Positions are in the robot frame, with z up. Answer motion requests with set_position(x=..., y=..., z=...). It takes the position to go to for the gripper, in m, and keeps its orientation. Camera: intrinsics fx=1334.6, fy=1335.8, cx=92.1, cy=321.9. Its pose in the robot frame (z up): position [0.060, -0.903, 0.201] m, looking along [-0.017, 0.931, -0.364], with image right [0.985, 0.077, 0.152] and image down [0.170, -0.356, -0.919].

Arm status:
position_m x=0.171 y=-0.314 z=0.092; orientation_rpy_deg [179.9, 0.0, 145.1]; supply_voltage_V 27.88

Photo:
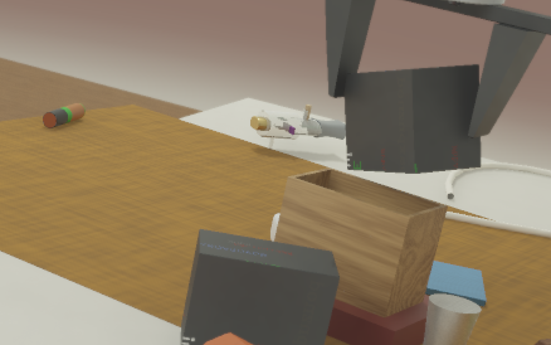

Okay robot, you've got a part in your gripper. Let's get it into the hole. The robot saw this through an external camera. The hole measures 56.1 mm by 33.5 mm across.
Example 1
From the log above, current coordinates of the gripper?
x=0.171 y=-0.314 z=0.092
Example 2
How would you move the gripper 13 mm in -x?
set_position(x=0.158, y=-0.314, z=0.092)
